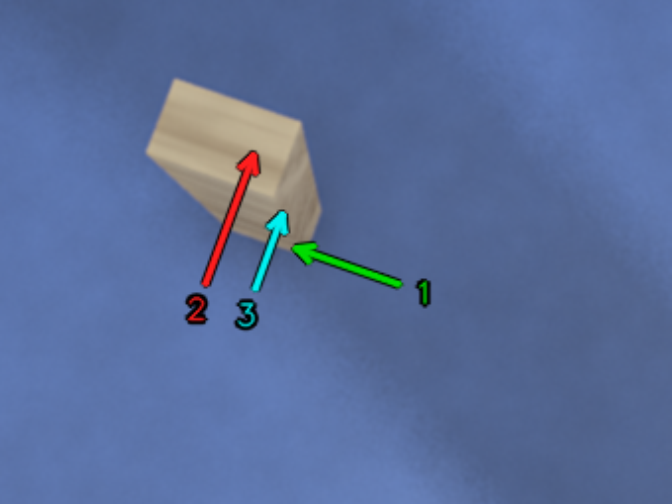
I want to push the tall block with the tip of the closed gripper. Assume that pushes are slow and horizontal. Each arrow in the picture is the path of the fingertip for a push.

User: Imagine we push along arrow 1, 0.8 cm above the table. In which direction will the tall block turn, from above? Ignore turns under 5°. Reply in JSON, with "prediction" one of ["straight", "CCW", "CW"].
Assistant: {"prediction": "CW"}
